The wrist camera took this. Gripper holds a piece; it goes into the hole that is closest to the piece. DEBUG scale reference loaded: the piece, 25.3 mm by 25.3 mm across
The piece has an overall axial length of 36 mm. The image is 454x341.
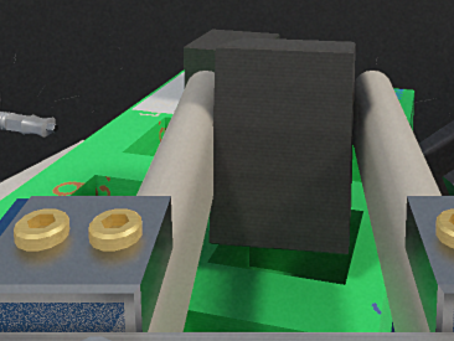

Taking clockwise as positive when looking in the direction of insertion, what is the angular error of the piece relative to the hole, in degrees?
-7°
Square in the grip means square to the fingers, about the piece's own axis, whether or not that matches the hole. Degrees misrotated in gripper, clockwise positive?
+7°
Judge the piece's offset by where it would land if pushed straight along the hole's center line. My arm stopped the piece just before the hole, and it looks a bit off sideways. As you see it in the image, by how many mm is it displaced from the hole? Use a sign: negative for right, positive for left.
+1.0 mm
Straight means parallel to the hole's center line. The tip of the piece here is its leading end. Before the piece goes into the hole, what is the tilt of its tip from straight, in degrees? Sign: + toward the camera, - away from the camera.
+11°
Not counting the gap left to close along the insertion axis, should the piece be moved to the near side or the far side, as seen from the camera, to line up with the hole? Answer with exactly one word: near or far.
far
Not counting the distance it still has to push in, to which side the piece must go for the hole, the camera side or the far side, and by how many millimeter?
To the far side, 2.0 mm.
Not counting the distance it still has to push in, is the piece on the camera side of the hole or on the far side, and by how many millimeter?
On the camera side, 2.0 mm.
